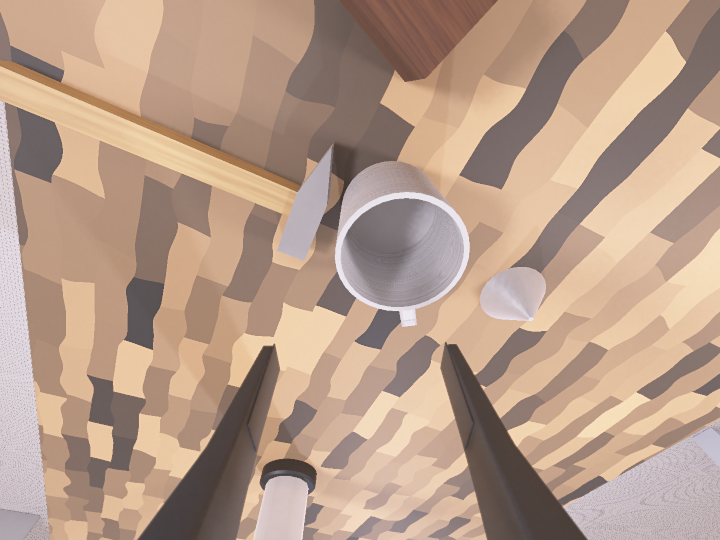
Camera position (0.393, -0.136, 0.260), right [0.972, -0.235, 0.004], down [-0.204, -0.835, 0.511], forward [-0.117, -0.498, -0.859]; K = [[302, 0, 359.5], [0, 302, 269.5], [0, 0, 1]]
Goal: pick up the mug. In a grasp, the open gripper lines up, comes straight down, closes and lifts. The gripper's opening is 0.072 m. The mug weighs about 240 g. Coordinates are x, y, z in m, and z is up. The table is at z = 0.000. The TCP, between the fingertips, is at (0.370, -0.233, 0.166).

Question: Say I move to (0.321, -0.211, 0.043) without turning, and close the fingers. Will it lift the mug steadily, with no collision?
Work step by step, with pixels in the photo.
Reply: Open fingertips: (243, 226) and (337, 225)
Their height above the table: 0.043 m
Way in: a finger hits the mug at (335, 258).
Answer: No

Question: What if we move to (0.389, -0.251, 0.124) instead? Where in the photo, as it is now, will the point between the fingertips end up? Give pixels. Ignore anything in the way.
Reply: (399, 316)

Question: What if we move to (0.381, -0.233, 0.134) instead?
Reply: (380, 305)
